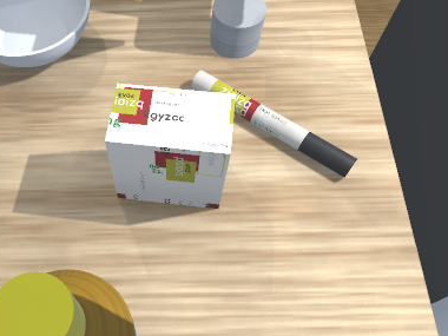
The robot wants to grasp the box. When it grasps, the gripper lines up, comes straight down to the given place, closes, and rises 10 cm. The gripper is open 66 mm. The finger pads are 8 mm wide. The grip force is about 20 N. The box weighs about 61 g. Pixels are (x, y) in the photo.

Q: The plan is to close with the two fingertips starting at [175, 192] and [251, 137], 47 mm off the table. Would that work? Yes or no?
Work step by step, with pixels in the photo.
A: Way in: clear.
The fingers overlap it by 27 mm from their tips.
They meet a corner or a slope.
That's too steep for friction to hold.
Answer: No
